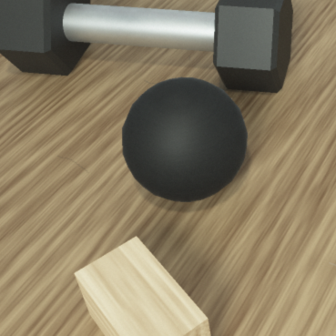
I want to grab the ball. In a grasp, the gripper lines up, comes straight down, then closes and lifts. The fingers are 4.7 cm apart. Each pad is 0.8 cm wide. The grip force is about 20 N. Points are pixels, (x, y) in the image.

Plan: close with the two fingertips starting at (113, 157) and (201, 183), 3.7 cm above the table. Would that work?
No.
